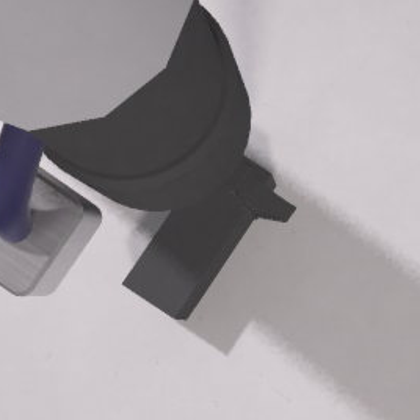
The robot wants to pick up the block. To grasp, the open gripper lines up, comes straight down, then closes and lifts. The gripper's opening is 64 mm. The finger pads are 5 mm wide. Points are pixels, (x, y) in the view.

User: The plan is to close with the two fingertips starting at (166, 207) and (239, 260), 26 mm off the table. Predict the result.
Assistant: It's held firmly, and lifts cleanly.
